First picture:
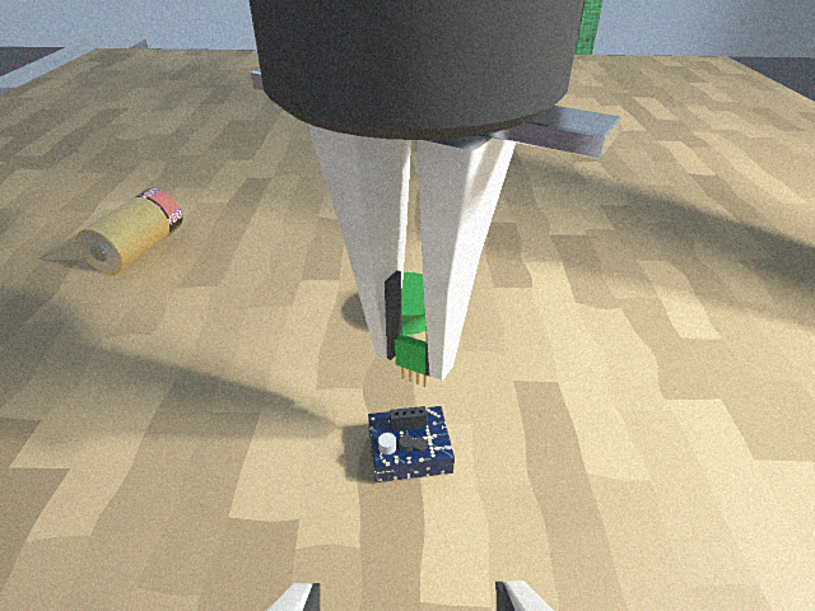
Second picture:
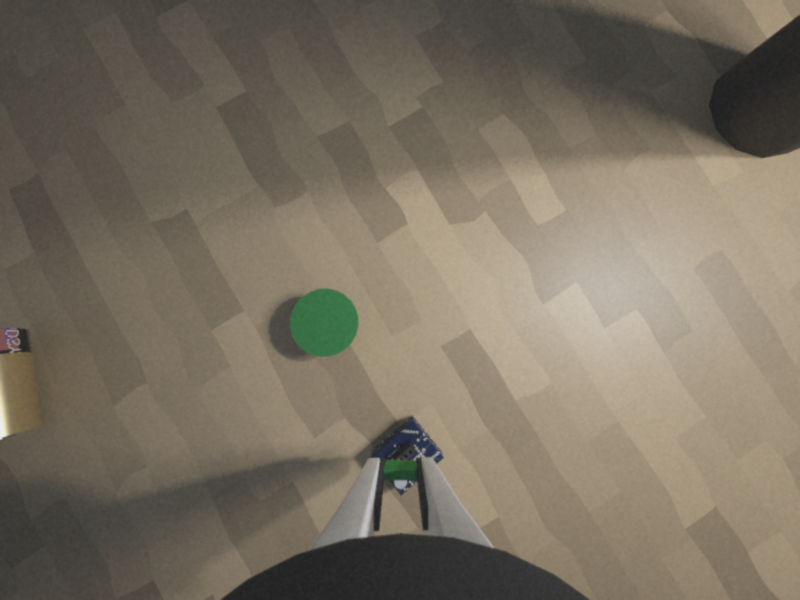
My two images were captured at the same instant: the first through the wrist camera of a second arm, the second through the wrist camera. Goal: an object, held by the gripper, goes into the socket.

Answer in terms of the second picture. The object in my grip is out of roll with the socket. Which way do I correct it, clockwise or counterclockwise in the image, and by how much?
Counterclockwise, by 39°.
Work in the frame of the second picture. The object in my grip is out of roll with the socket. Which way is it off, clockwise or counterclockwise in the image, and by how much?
Clockwise, by 39°.
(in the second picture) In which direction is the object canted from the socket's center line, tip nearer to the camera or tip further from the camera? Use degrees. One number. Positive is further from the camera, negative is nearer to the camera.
5
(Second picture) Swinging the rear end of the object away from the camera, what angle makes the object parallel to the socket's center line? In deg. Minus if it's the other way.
5
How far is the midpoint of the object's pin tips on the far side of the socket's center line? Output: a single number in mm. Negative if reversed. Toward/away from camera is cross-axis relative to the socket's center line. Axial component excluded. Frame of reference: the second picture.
-5.2
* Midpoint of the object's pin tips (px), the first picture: (414, 382)
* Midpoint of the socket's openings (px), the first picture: (408, 412)
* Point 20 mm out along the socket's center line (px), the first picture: (409, 379)
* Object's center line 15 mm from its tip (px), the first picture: (413, 353)
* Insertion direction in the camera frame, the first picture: [-0.01, 0.79, 0.61]
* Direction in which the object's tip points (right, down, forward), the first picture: [0.01, 0.86, 0.51]
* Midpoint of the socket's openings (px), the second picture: (402, 458)
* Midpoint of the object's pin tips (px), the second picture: (402, 459)
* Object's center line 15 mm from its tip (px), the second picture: (400, 470)
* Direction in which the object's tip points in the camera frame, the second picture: [0.07, 0.17, 0.98]
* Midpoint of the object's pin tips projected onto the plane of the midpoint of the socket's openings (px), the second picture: (401, 449)
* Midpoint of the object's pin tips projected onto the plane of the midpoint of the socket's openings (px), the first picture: (413, 403)
